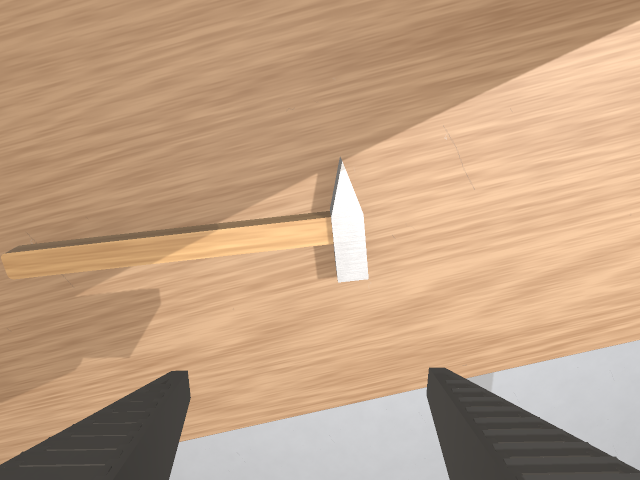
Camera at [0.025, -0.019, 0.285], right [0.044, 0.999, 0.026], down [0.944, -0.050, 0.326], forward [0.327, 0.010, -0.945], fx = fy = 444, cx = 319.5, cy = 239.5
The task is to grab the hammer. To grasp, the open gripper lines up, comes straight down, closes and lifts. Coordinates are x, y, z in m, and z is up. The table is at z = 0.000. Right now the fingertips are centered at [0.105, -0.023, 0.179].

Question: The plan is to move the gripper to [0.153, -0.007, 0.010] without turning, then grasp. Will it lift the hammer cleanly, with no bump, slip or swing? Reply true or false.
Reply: false

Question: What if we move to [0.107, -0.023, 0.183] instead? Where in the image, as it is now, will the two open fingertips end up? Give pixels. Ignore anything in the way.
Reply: [186, 401] and [431, 398]

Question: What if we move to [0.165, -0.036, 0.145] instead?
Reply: [197, 459] and [367, 456]

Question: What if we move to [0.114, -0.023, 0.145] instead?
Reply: [216, 348] and [403, 346]

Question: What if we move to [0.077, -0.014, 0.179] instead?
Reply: [208, 296] and [464, 293]

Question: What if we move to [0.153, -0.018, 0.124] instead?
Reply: [246, 397] and [401, 395]

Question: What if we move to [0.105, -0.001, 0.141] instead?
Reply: [274, 315] and [459, 313]

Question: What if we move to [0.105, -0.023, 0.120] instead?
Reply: [225, 293] and [391, 291]

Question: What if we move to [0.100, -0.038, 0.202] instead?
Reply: [97, 434] and [390, 430]
